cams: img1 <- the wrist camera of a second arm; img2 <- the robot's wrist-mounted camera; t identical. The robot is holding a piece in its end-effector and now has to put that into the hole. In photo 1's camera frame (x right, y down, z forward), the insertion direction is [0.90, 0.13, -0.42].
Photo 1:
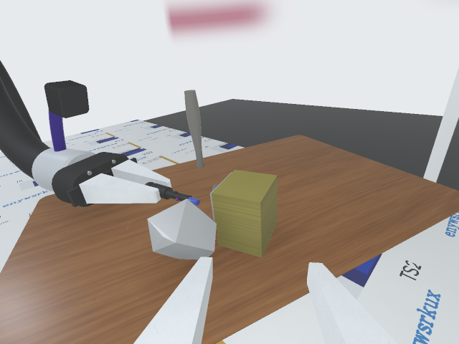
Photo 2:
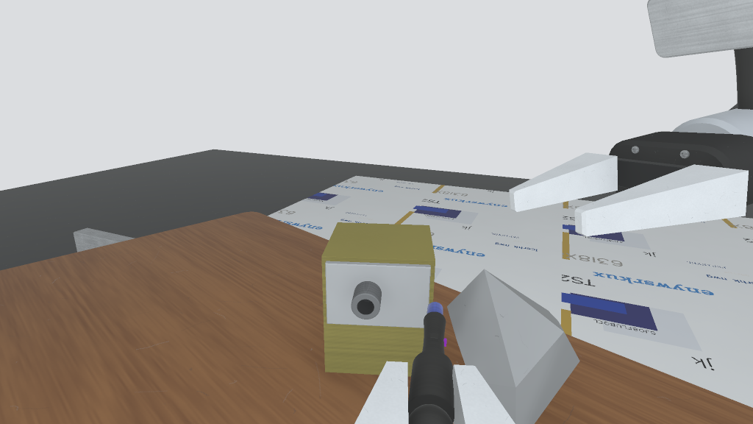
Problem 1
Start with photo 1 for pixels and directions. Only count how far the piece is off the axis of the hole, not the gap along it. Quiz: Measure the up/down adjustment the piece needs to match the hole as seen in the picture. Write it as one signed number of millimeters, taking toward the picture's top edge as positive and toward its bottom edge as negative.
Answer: +16 mm
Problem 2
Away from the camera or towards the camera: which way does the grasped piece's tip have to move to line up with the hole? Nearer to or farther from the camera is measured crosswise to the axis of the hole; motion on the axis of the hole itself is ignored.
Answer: Away
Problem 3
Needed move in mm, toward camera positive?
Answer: -25 mm
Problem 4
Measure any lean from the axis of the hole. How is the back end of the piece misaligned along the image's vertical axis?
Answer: Tilted up
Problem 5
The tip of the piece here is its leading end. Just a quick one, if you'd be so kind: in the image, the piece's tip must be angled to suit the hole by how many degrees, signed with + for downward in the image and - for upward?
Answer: -4°
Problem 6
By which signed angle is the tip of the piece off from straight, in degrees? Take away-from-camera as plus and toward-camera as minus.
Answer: -4°
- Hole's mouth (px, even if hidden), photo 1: (214, 189)
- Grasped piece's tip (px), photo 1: (198, 202)
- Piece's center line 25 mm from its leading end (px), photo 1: (179, 196)
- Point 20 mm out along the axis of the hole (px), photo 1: (199, 187)
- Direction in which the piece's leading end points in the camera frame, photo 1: [0.86, 0.18, -0.48]
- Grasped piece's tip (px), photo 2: (435, 307)
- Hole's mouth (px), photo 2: (365, 307)
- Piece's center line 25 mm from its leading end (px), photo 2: (433, 341)
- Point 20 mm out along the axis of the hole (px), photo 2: (360, 333)
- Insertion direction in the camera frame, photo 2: [0.07, -0.29, 0.95]
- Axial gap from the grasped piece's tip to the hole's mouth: 2 mm
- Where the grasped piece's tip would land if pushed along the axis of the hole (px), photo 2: (435, 305)
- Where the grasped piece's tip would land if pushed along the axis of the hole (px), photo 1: (199, 202)
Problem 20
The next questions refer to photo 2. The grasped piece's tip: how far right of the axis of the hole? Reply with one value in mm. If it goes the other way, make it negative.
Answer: 30
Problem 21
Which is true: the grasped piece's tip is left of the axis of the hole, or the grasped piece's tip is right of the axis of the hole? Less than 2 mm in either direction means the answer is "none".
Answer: Right
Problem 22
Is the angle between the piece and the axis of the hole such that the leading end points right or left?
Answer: Right
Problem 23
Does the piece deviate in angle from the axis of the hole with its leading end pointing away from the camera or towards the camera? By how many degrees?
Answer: 1° away
